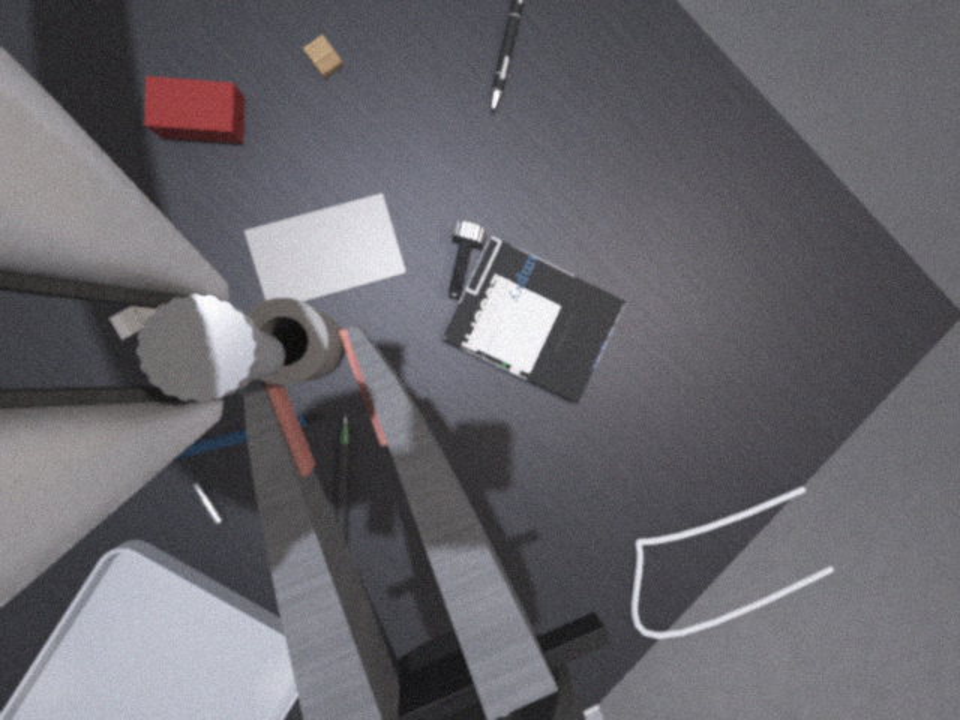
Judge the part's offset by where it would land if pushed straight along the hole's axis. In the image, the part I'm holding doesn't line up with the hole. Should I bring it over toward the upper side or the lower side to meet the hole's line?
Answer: upper
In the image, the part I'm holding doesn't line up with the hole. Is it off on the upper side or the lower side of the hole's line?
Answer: lower
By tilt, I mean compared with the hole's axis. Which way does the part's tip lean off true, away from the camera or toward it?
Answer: Away
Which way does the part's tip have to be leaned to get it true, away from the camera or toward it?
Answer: Toward
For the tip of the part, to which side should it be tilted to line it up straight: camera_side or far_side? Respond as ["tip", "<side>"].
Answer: ["tip", "camera_side"]
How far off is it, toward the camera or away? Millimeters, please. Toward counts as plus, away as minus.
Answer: -4 mm
